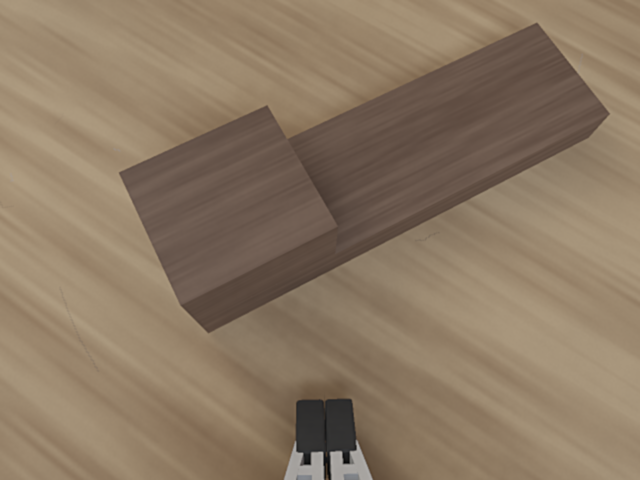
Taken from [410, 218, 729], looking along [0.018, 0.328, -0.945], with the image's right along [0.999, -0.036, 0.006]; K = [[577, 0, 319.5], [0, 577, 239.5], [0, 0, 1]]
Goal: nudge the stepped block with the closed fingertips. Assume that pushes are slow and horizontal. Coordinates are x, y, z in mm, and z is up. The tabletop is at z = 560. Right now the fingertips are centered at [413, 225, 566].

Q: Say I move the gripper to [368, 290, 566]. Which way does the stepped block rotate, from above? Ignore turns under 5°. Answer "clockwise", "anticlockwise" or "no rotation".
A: clockwise
